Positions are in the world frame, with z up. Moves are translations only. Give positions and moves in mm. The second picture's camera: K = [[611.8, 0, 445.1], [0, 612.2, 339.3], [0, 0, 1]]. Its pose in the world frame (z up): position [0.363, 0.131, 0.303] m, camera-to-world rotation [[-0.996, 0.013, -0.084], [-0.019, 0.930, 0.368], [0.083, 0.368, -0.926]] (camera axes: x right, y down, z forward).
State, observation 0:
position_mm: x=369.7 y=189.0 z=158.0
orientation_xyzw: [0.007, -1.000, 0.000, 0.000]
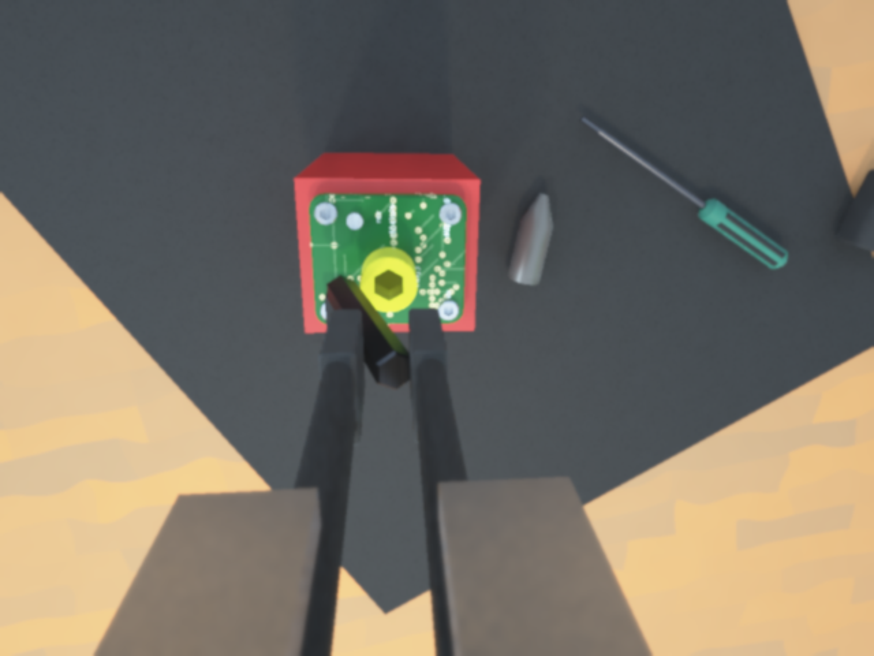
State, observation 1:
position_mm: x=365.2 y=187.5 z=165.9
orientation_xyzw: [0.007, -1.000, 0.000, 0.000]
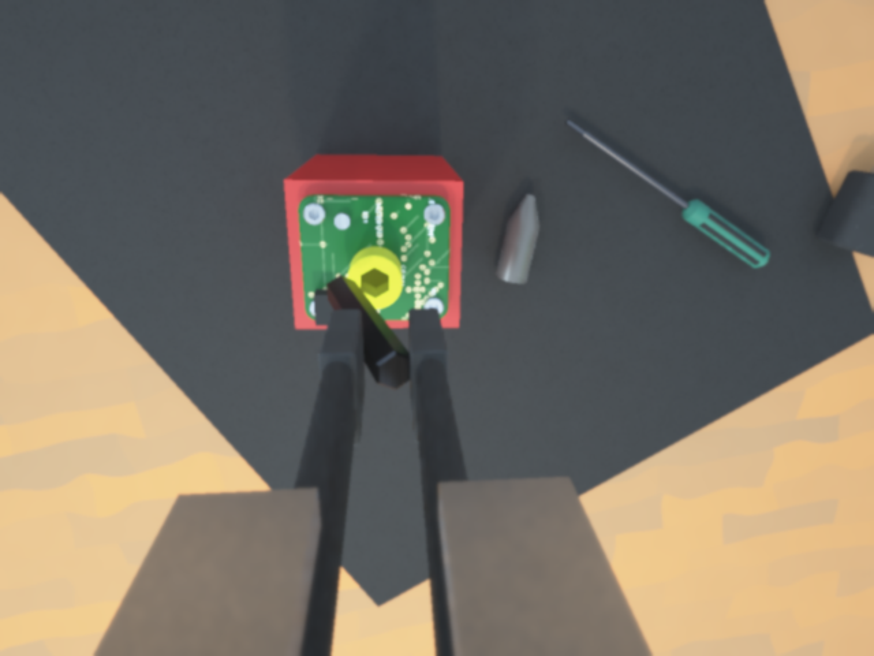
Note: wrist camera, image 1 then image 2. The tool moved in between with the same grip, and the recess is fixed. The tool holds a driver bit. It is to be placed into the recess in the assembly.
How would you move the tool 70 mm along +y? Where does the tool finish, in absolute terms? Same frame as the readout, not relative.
x=365.2 y=257.5 z=165.9
